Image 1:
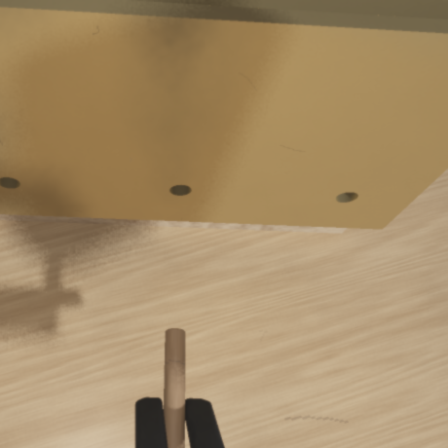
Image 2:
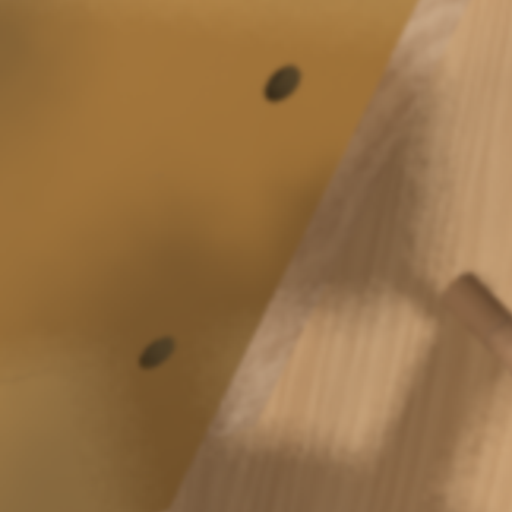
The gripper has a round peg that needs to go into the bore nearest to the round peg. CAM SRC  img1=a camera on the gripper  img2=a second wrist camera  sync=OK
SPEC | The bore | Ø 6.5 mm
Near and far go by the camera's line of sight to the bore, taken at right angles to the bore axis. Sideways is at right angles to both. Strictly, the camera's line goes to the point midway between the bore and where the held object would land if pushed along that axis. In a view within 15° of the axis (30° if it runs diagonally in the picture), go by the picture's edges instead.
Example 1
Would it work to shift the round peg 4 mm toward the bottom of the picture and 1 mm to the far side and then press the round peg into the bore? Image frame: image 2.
Not yet. That move goes the wrong way. Shift the round peg 4 mm toward the top of the picture and 1 mm to the far side. Then push it straight in.
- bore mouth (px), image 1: (180, 190)
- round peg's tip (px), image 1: (175, 330)
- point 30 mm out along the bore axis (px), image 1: (182, 286)
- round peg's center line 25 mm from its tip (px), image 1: (173, 433)
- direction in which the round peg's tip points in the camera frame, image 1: [0.04, -0.91, 0.42]
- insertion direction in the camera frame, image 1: [0.01, -0.91, 0.42]
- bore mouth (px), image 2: (282, 83)
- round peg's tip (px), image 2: (456, 286)
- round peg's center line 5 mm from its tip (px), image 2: (483, 313)
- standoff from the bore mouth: 43 mm
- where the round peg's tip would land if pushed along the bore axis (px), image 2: (259, 98)
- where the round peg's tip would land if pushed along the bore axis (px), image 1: (173, 184)
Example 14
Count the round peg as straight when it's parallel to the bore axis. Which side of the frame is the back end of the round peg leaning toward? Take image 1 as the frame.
Left
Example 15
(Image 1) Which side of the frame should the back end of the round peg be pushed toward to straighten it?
Right
